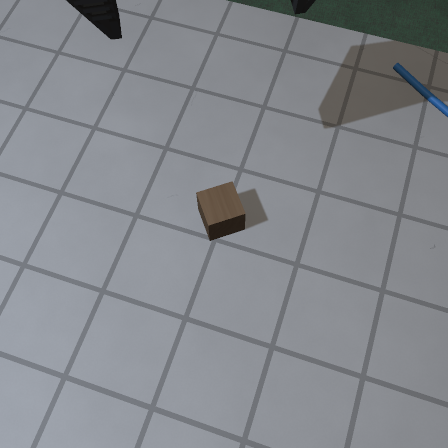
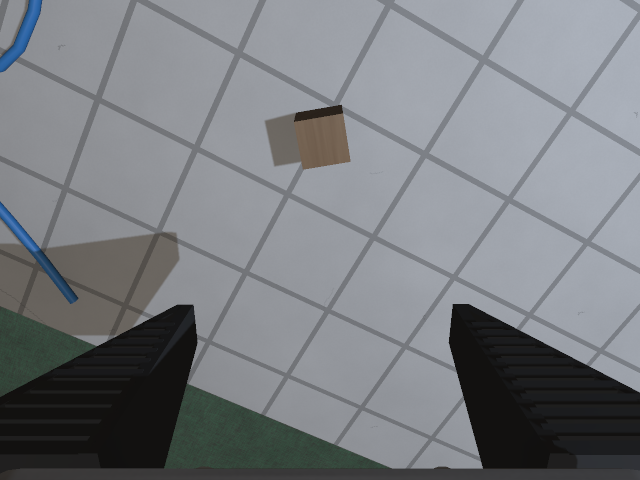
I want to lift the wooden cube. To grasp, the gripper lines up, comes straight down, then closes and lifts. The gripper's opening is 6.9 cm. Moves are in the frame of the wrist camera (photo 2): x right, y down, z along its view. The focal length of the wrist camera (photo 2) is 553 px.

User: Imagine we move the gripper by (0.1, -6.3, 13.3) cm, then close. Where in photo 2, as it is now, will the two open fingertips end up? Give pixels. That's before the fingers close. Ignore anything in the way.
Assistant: (256, 161) and (391, 161)

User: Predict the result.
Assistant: It's held firmly, and lifts cleanly.
